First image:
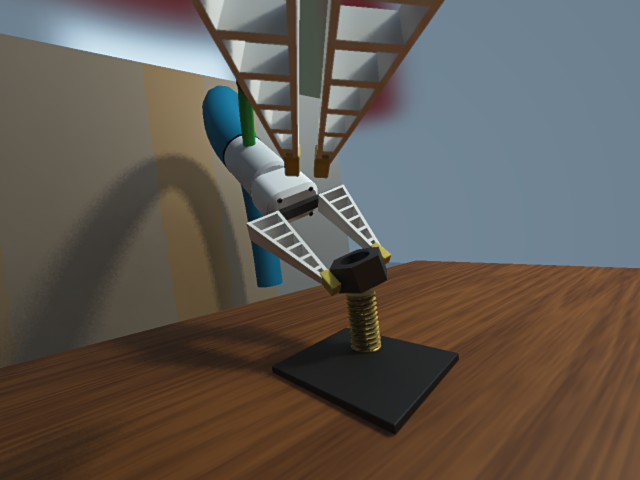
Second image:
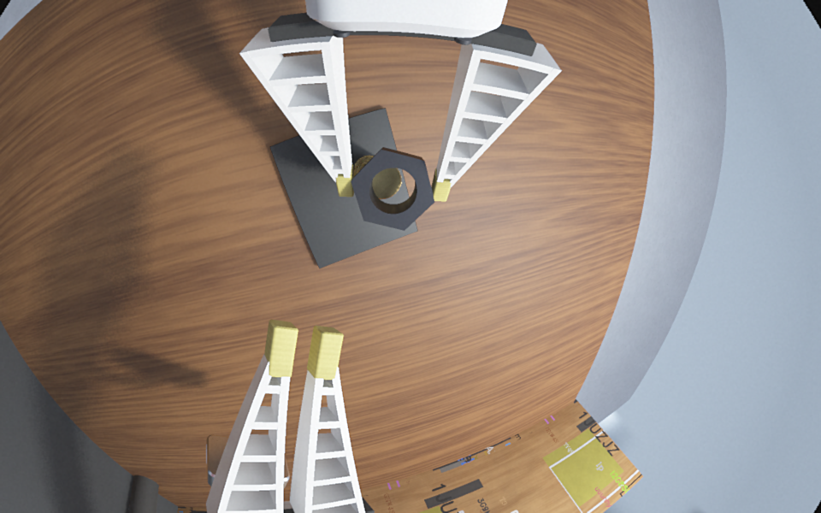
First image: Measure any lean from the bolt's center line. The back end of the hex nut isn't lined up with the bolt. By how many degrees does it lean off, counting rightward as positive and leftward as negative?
-13°
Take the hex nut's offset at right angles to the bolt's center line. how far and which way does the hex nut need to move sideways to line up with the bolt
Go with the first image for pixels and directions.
3.4 mm left
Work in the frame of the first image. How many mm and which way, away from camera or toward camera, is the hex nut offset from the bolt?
2.1 mm away from the camera.
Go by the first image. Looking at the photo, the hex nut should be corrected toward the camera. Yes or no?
Yes
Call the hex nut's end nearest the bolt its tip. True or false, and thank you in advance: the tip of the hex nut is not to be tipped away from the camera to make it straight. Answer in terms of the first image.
True
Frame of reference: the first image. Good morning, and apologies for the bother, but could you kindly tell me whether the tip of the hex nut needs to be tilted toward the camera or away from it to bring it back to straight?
Toward
